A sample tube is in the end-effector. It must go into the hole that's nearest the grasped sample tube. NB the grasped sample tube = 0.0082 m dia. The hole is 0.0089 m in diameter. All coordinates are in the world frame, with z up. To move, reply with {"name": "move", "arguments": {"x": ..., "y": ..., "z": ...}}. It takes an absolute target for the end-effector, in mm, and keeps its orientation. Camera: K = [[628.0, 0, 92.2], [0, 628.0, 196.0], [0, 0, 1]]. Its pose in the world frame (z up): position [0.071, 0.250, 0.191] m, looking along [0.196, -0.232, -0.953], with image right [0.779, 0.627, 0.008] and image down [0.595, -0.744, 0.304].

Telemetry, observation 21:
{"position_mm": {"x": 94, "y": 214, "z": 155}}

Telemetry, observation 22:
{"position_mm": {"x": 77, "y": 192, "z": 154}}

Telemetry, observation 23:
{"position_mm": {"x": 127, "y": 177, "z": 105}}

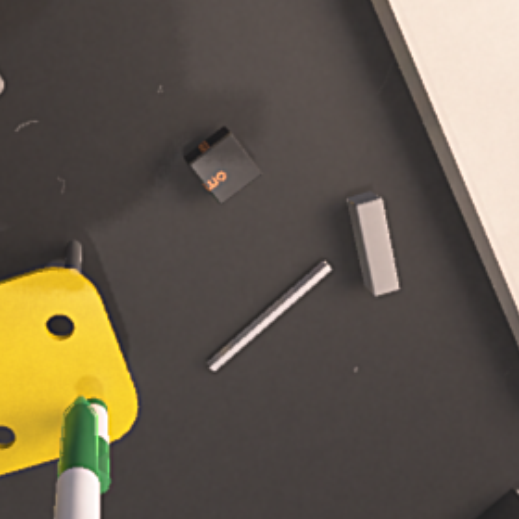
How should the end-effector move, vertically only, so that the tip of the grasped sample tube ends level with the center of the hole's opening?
{"name": "move", "arguments": {"x": 127, "y": 177, "z": 67}}
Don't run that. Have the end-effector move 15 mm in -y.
{"name": "move", "arguments": {"x": 127, "y": 162, "z": 105}}
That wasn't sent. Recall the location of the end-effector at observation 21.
{"x": 94, "y": 214, "z": 155}
